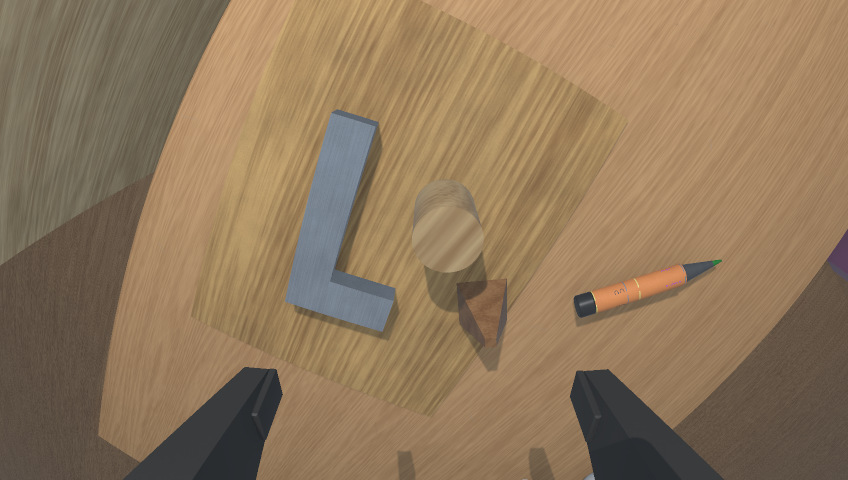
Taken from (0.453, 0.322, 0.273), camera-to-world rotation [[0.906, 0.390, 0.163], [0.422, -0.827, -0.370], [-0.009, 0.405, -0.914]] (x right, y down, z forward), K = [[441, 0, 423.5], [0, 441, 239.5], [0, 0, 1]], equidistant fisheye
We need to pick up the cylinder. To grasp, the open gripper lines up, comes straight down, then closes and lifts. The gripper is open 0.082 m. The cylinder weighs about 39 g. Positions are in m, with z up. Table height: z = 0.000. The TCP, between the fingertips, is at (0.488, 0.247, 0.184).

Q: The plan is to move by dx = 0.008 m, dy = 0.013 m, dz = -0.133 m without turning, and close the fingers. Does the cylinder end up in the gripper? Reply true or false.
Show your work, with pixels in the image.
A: Open fingertips: (374, 199) and (527, 200)
Their height above the table: 0.051 m
Way in: clear.
The fingers overlap it by 0.002 m from their tips.
They meet a corner or a slope.
That's too steep for friction to hold.
Answer: false

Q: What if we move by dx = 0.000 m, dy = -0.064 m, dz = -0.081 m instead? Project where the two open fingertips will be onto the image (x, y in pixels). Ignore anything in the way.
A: (293, 356) and (455, 361)

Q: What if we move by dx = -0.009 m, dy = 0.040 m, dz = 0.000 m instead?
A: (285, 251) and (632, 253)

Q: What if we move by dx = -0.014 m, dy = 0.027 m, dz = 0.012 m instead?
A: (235, 315) and (603, 318)

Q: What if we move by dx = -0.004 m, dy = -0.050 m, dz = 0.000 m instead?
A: (239, 464) and (474, 478)

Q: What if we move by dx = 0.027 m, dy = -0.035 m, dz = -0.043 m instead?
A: (350, 389) and (548, 388)

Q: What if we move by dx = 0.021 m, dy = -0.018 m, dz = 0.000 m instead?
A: (331, 441) and (590, 437)

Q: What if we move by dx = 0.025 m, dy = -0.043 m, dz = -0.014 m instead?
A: (328, 453) and (548, 452)
